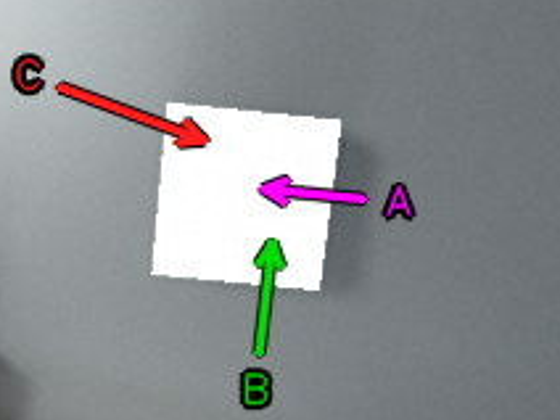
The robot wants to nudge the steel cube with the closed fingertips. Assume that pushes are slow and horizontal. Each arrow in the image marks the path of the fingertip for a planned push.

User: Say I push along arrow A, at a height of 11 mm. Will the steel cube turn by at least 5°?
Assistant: No
